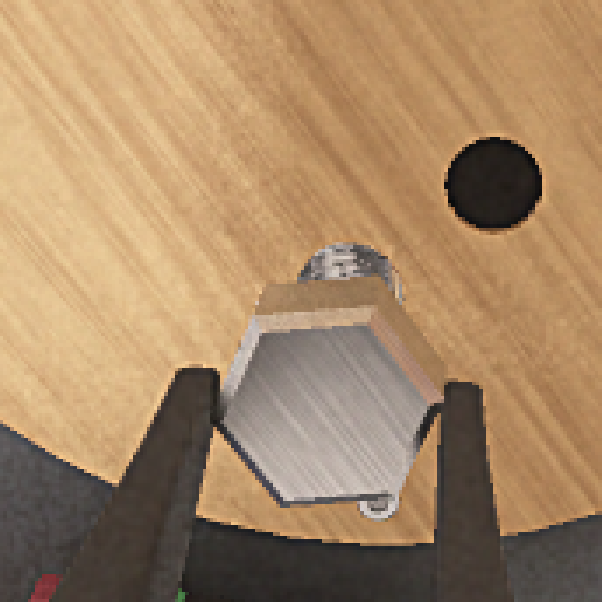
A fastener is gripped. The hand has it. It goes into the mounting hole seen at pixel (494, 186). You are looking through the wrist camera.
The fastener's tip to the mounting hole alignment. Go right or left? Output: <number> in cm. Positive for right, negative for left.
1.7

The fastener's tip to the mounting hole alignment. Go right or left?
Right

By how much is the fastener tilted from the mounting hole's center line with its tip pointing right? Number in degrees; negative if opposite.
1
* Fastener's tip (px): [350, 291]
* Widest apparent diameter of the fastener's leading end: 105 px
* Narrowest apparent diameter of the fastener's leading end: 99 px
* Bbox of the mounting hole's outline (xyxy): [445, 137, 543, 233]
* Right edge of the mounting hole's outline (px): [543, 185]
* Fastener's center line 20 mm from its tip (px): [338, 349]
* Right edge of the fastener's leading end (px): [402, 291]
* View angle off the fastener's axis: 17°

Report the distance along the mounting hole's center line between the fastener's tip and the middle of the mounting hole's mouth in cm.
Unclear from nearly end-on: about 3.7 to 6.2 cm. A look from the side would help.
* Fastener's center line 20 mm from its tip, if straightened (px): [341, 350]
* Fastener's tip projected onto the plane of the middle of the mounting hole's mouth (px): [366, 186]
